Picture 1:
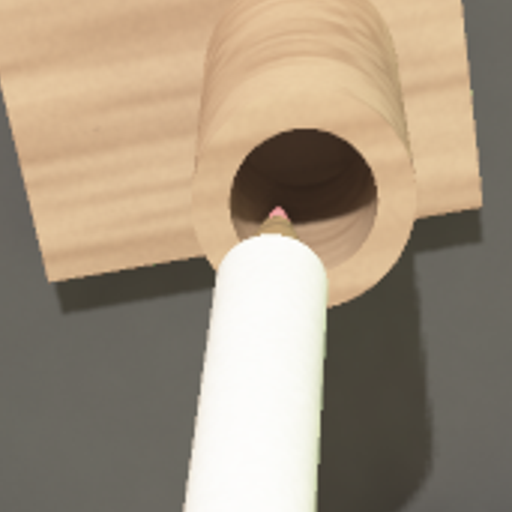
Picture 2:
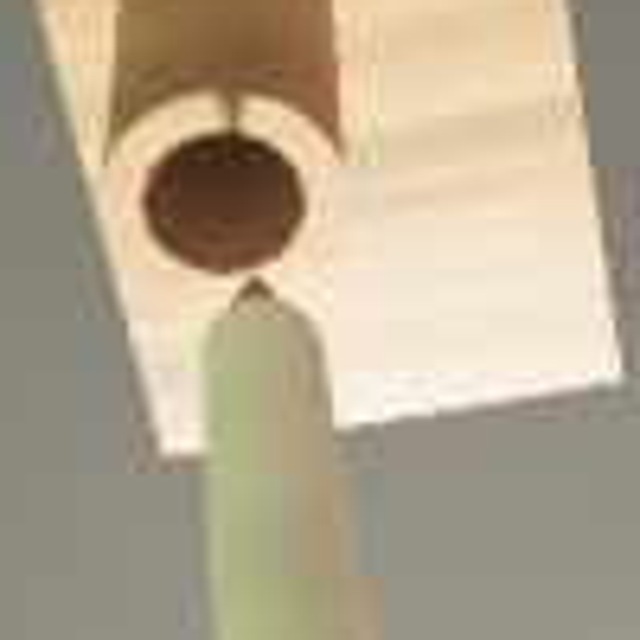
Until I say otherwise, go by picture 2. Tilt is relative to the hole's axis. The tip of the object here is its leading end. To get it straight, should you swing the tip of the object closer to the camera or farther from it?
closer
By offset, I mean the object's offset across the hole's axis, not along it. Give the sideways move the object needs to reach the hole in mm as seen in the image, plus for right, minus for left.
-2 mm
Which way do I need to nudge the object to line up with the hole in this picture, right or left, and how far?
Left, 2 mm
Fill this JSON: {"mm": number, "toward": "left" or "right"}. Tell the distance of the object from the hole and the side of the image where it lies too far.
{"mm": 2, "toward": "right"}
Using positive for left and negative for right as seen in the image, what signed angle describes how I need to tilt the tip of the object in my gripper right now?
-2°
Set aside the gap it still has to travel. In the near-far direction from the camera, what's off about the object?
It's too far from the camera.
